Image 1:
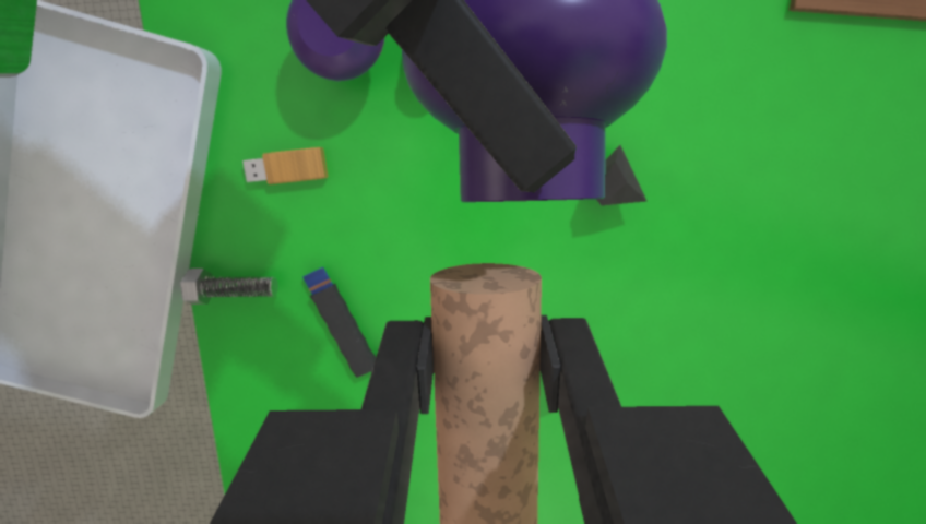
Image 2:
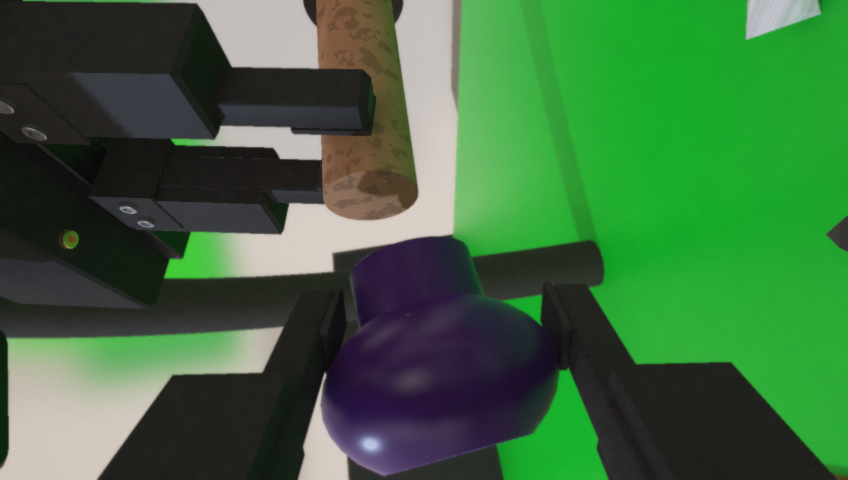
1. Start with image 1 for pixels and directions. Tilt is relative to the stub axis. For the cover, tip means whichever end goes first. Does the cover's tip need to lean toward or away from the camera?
It needs to lean away from the camera.
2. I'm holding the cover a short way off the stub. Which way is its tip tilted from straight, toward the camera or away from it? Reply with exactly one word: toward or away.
toward
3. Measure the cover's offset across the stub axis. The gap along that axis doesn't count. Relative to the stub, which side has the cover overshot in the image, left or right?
Right
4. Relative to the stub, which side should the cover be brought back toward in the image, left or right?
Left
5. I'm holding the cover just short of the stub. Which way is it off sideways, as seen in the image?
Right.
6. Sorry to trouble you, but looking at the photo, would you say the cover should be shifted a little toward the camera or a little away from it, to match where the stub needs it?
toward
